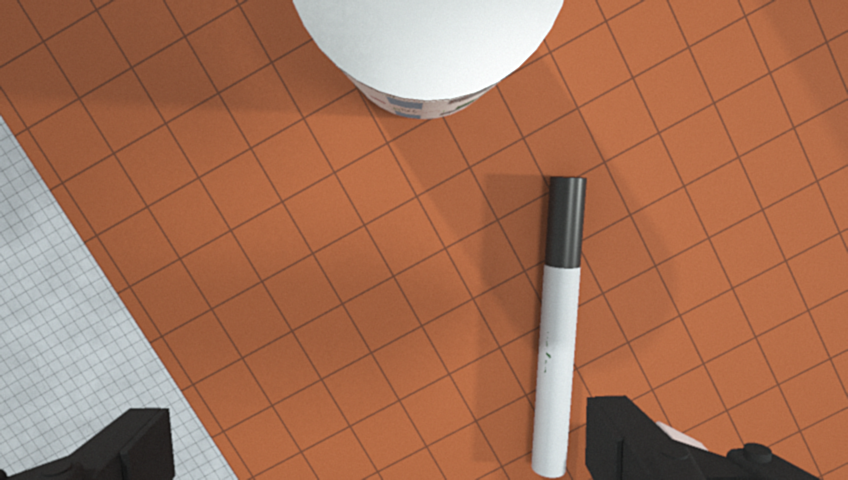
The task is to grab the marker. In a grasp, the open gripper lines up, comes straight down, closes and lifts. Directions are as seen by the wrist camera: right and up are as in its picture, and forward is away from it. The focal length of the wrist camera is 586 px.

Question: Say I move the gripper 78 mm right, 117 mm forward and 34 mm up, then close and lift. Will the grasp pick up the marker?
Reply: No

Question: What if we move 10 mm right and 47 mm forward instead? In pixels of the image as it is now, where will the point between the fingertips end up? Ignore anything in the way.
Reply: (424, 386)

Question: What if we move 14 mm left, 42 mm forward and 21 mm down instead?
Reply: (344, 457)
